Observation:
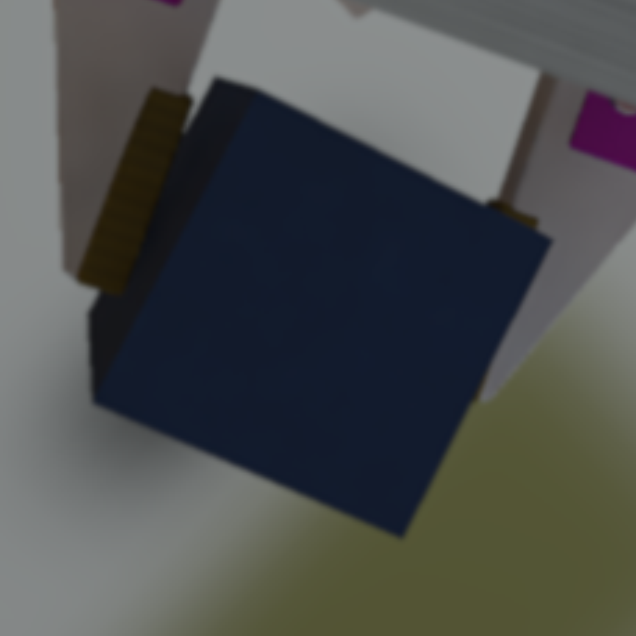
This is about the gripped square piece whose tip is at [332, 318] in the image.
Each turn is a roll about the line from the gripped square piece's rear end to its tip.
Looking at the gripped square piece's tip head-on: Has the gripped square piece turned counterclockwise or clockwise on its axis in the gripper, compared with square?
Clockwise
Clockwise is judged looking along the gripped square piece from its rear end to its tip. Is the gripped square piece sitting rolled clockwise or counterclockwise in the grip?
Counterclockwise
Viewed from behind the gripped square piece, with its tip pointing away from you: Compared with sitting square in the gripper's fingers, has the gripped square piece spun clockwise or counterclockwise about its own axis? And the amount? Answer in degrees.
8.0° counterclockwise
